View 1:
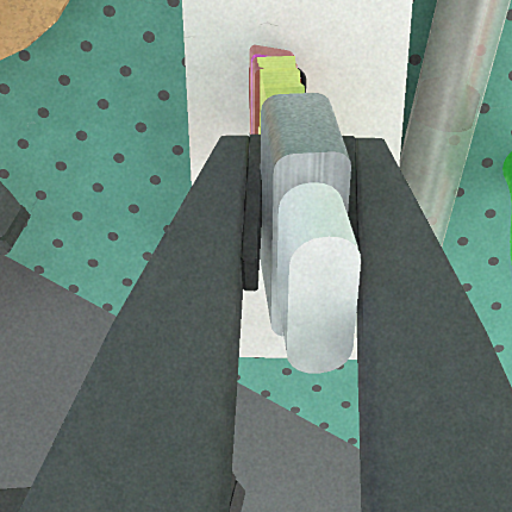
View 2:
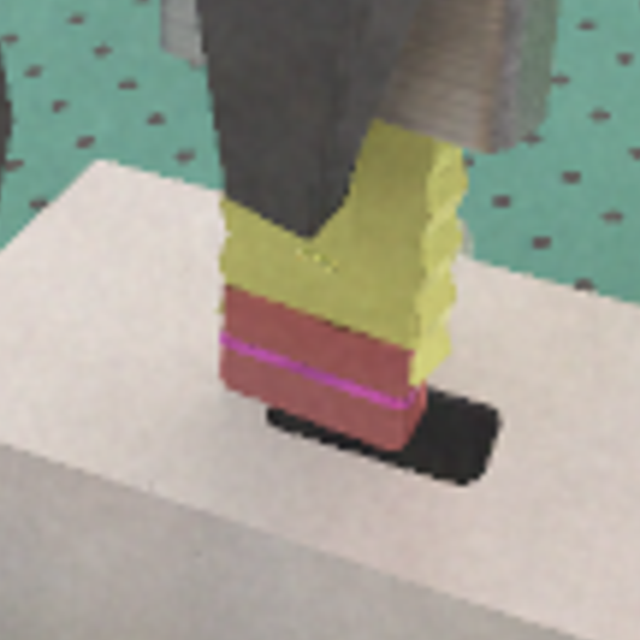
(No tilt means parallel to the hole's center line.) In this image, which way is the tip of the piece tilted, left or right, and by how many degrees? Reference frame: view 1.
Left, 9 degrees

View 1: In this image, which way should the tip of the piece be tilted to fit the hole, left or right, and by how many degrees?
Right, 9 degrees

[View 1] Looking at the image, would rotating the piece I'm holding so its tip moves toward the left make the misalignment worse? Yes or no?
Yes

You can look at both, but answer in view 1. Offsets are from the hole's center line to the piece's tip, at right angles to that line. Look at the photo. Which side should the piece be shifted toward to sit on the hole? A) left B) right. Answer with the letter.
B

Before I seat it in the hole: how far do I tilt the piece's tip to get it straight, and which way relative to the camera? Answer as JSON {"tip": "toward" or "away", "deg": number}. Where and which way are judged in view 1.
{"tip": "away", "deg": 3}

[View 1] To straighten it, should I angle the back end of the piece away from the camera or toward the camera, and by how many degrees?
Toward the camera, 3 degrees

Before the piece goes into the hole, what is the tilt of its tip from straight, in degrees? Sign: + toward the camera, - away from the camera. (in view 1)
+3°

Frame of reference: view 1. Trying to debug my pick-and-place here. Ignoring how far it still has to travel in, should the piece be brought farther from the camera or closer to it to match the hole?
Farther

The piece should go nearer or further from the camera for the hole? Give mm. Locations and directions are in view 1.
Further, 5 mm.
